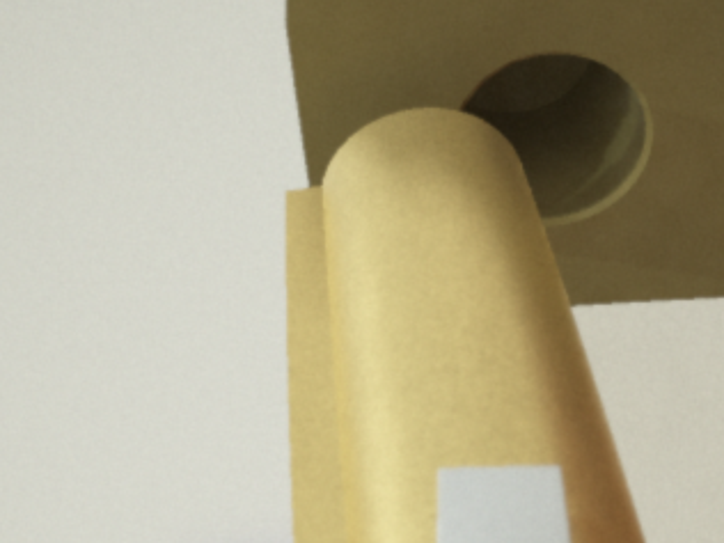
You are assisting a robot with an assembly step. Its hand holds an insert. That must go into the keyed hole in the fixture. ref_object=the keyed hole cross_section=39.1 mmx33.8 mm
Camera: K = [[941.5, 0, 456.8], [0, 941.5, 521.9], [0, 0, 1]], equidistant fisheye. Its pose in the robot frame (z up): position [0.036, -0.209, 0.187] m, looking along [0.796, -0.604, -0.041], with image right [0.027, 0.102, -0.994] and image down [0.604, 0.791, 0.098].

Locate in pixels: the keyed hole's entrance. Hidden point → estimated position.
[552, 143]
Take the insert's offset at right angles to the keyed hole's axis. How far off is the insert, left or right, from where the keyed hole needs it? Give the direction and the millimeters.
23.1 mm left
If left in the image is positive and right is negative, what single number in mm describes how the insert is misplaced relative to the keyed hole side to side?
+23.1 mm
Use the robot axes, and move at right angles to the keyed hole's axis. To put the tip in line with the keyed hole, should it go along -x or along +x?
-x
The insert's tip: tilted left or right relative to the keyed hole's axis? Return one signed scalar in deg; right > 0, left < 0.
-2
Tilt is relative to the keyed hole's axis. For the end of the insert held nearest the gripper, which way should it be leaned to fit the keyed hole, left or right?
left
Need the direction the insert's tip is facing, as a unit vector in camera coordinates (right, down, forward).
[-0.14, -0.80, 0.58]
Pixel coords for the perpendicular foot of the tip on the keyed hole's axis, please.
[565, 178]
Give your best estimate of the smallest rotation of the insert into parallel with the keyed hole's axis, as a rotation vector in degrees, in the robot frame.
[2, 0, 2]
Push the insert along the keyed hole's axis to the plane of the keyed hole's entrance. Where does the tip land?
[418, 159]
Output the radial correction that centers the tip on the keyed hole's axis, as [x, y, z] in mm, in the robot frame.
[-1.6, 0.0, -23.3]
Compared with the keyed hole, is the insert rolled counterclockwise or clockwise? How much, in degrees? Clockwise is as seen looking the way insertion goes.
0°
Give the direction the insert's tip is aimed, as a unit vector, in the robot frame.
[-0.03, -1.00, 0.03]
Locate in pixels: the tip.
[423, 196]
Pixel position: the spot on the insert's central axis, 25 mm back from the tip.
[443, 293]
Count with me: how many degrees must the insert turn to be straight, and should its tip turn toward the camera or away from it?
2 degrees, away from the camera.
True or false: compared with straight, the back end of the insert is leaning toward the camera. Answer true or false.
false
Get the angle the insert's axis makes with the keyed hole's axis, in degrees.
2
